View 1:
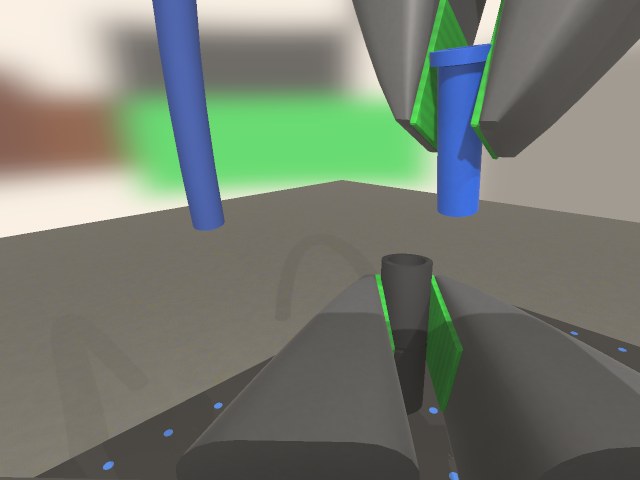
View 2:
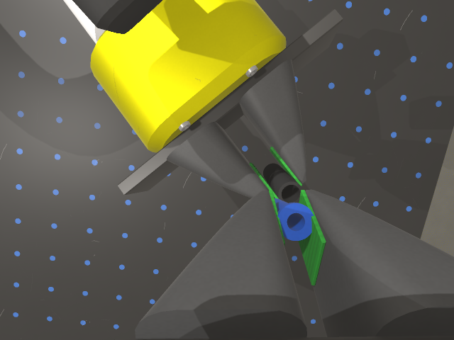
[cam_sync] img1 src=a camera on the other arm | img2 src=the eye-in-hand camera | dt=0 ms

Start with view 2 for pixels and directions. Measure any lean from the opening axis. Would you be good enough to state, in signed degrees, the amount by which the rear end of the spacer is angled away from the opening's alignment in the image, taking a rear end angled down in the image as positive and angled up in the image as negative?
-15°

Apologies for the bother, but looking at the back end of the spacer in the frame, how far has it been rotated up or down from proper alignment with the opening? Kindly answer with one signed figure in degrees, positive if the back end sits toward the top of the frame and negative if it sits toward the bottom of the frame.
+15°

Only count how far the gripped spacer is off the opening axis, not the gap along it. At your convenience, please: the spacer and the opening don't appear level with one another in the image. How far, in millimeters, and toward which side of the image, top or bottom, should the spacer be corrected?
Toward the top, 1.5 mm

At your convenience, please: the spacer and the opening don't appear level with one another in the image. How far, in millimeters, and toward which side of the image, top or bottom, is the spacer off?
Toward the bottom, 1.5 mm

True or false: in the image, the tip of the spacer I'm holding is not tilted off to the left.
True

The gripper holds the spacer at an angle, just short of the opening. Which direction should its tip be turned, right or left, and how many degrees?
Left, 2 degrees

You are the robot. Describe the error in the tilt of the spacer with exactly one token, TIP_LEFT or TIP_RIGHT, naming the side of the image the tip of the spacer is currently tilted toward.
TIP_RIGHT

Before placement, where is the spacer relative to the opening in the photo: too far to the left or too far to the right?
It's too far to the left.
